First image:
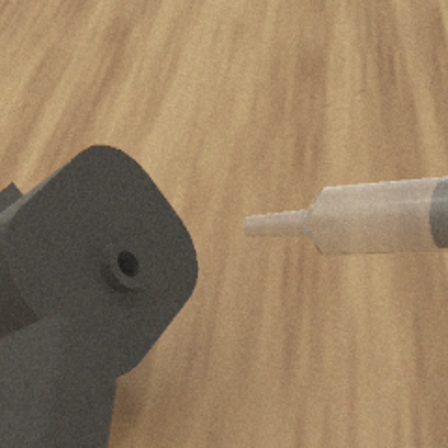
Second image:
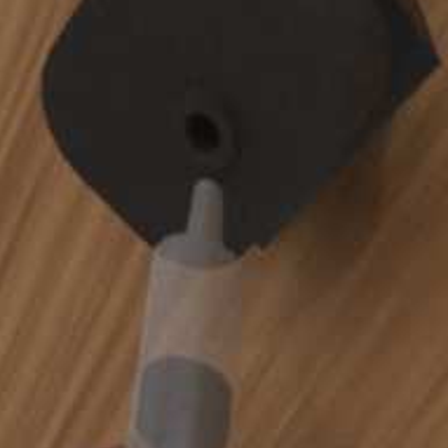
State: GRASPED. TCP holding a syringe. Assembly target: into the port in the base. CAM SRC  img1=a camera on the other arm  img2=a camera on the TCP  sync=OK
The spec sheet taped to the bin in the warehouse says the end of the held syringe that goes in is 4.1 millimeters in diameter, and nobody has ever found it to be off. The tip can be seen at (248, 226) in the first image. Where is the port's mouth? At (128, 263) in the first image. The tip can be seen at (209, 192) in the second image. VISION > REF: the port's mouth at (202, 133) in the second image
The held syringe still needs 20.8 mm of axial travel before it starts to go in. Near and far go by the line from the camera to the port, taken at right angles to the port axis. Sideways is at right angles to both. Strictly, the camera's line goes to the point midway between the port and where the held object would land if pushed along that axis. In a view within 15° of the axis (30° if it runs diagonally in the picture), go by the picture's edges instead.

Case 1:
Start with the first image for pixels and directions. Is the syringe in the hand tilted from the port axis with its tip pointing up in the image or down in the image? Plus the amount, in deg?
21° up
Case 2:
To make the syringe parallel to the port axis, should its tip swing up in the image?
no
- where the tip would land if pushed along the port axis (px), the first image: (163, 273)
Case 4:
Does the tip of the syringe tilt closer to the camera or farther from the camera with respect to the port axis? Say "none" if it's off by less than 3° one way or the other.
none
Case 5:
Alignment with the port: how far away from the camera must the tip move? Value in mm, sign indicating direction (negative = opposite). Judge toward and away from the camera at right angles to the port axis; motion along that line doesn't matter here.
-7
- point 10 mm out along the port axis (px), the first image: (167, 241)
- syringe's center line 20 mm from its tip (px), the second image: (196, 309)
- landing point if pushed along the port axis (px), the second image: (259, 144)
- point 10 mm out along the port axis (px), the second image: (175, 154)
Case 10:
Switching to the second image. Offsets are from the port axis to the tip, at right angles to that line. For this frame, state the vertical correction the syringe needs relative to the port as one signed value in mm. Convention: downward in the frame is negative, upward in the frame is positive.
+1 mm
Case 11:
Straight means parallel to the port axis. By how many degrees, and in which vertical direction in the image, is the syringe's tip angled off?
19° up
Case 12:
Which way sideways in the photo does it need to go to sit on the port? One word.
left
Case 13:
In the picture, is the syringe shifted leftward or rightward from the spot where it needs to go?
It's shifted rightward.
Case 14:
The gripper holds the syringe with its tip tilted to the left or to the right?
The tip is tilted to the left.
